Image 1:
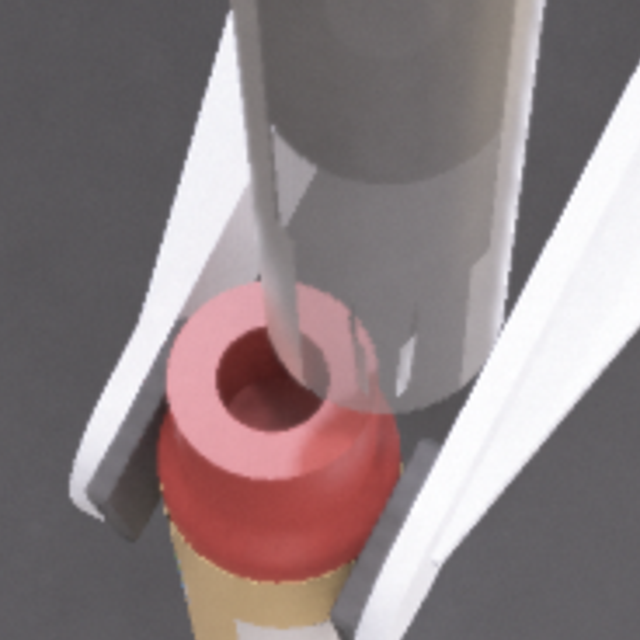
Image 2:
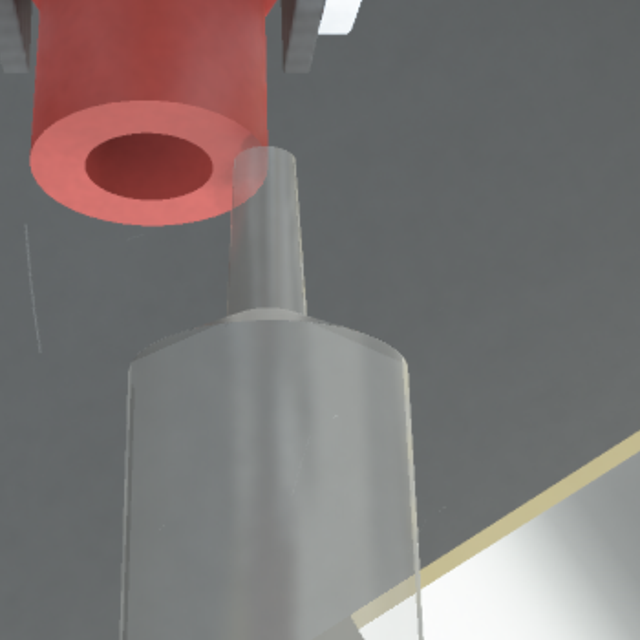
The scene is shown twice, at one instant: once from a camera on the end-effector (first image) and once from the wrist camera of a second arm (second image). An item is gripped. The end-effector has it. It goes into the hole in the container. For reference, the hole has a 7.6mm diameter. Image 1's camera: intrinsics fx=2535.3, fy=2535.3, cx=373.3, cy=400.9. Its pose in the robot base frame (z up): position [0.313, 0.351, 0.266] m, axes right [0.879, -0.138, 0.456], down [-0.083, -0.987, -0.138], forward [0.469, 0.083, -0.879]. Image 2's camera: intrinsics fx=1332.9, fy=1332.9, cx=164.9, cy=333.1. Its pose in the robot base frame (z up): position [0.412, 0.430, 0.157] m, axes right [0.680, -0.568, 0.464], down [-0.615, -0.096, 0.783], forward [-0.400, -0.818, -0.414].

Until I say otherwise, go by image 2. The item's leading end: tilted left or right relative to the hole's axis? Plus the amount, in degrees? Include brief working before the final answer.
Leading end at (264, 162)
20 mm back along its center line: (269, 507)
If it were straight, that would be at (270, 506)
The difference has a component of 1.7 px left
At about 20.04 px/mm, that's 1.7 / 20.04 = 0.1 mm
Its tail end leans asin(0.1 / 20) = 0° that way
=> 0°

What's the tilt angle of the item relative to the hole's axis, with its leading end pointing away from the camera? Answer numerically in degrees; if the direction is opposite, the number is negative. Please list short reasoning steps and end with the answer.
If it were straight, the item would be seen about 58° from end-on
It's seen about 59° from end-on
Its tail end leans 59 - 58 = 1° away from the camera, so its leading end points towards the camera
=> -1

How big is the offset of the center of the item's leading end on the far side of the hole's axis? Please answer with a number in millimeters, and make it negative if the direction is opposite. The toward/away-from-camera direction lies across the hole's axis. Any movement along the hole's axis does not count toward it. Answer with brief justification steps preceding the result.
Image 2: leading end at (264, 162), hole at (148, 168)
Image 1: leading end at (383, 374), hole at (272, 378)
Let g be the gap along the axis, d the offset away from image 2's camera, and s the offset to the right in image 2
s ≈ 6.6 mm
In image 2 it looks -0.5 mm out along the axis: 0.85 g + 0.52 d - 0.03 s = -0.5
In image 1 it looks -0.4 mm out along the axis: 0.35 g - 0.8 d - 0.49 s = -0.4
Solving: g = 1.4 mm, d = -2.9 mm
=> -2.9

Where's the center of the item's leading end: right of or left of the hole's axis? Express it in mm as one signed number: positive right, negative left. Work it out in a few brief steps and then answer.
Leading end at (264, 162), hole at (148, 168)
Gap along the axis ≈ 1.4 mm
Pushed straight in, it lands at (264, 140)
Its miss has a component of 115.1 px right
Scale that way ≈ 17.36 px/mm
Offset = 115.1 / 17.36 = 6.6 mm
=> +6.6
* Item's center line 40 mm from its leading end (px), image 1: (385, 101)
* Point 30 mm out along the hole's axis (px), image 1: (256, 187)
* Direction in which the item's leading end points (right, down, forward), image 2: [0.02, -0.92, 0.40]
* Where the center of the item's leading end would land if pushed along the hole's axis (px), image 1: (382, 382)
